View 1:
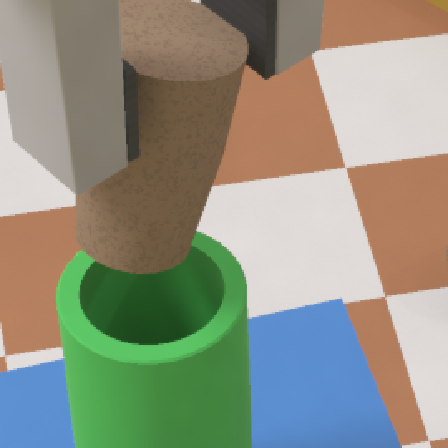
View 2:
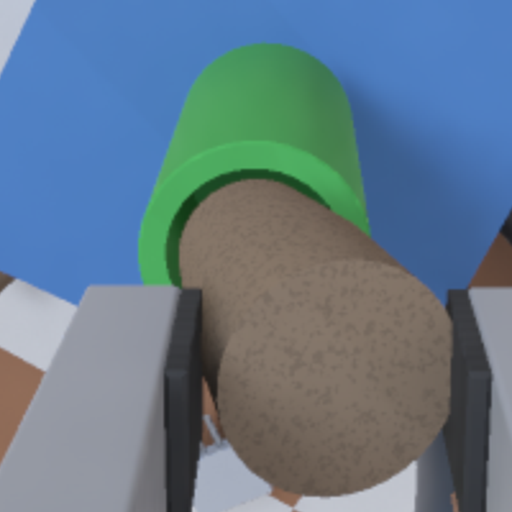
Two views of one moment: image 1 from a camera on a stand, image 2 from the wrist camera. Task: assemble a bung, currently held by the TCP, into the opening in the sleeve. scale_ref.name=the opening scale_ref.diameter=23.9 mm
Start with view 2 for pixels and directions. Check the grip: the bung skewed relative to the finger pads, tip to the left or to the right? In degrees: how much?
14.8° left
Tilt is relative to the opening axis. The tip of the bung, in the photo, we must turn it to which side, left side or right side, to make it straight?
right
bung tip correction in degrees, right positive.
14.7
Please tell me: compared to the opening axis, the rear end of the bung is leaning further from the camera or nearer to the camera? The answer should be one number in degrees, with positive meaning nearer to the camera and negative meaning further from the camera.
1.9
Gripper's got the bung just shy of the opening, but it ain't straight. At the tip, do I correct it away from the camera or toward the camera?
Toward
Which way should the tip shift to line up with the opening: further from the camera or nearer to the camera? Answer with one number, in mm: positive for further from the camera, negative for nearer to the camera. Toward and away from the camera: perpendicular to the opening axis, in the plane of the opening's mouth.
4.0
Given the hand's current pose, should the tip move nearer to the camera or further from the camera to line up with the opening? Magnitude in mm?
4.0 mm further
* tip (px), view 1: [133, 238]
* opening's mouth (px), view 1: [152, 290]
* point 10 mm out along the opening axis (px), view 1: [148, 249]
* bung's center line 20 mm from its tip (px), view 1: [150, 138]
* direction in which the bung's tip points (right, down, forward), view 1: [-0.24, 0.80, 0.55]
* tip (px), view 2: [252, 250]
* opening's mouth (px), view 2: [255, 254]
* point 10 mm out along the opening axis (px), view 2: [252, 282]
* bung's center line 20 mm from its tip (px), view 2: [292, 309]
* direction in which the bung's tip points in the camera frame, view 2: [-0.26, -0.20, 0.94]
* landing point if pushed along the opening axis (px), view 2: [254, 226]
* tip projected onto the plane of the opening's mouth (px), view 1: [136, 277]
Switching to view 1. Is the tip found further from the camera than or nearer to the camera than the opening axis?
further
